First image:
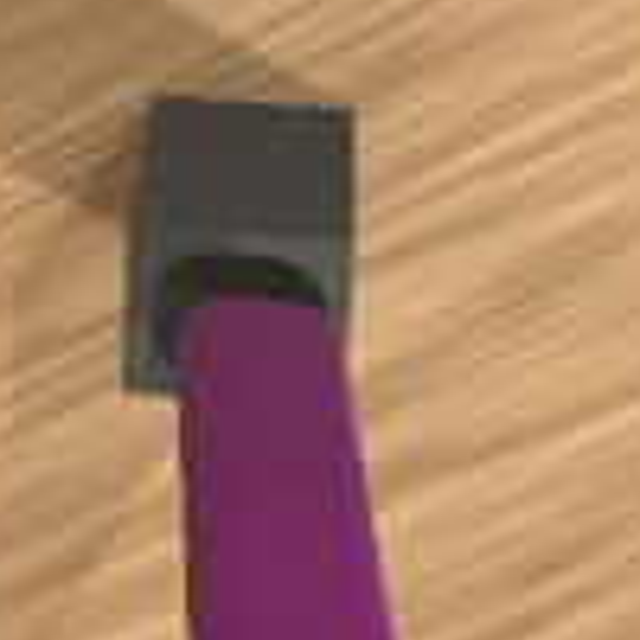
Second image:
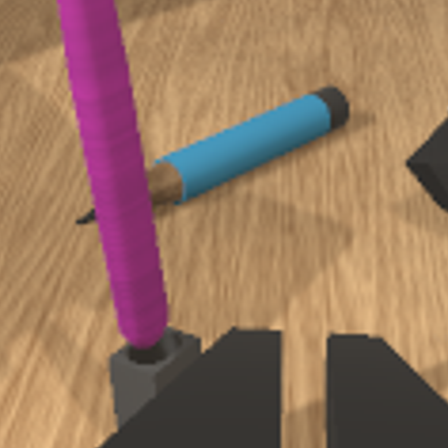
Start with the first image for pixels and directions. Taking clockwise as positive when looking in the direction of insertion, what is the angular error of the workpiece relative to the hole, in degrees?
3.7°
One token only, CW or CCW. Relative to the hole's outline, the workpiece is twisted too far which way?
CW
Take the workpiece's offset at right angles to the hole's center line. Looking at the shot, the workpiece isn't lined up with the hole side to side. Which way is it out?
Right
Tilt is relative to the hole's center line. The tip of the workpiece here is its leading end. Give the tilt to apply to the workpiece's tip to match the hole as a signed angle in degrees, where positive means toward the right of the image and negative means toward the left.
+3.4°
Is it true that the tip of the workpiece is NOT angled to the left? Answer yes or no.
no
